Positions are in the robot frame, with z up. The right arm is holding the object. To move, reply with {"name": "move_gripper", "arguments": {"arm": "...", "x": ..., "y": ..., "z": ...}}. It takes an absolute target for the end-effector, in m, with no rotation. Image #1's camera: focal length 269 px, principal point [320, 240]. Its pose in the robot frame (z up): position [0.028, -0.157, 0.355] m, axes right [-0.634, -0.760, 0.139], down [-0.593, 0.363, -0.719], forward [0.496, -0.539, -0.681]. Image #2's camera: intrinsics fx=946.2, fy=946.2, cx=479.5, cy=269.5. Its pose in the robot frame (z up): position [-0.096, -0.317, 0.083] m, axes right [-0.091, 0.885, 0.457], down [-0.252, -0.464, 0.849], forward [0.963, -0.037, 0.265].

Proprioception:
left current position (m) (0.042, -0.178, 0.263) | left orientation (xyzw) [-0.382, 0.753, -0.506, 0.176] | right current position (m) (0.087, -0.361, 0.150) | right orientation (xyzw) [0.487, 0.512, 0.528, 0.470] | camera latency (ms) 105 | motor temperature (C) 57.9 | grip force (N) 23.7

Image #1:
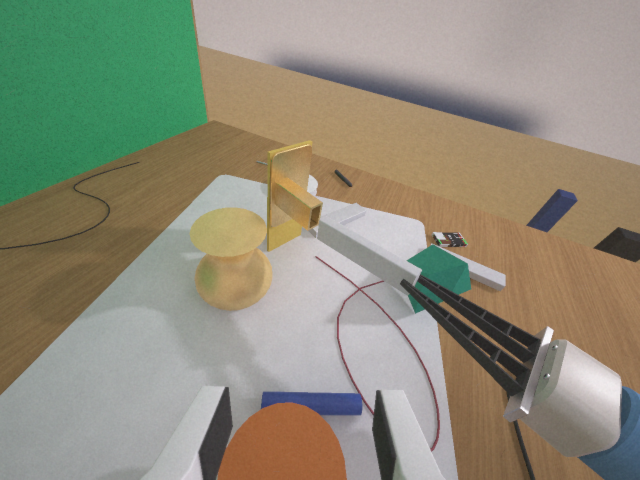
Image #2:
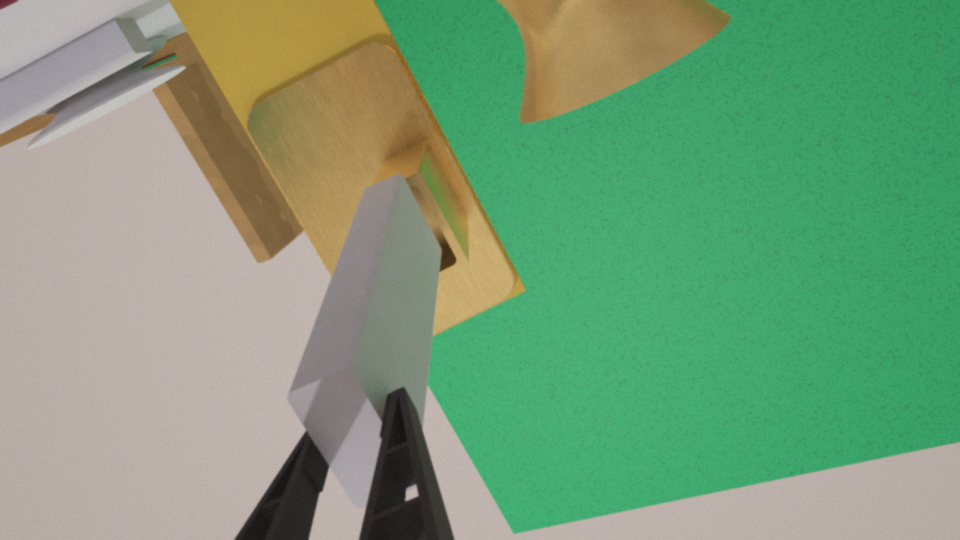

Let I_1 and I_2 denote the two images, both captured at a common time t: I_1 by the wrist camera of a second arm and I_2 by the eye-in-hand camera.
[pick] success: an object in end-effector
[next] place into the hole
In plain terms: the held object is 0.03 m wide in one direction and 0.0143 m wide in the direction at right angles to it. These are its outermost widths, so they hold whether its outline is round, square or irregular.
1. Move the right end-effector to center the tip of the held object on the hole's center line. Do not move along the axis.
{"name": "move_gripper", "arguments": {"arm": "right", "x": 0.087, "y": -0.361, "z": 0.158}}
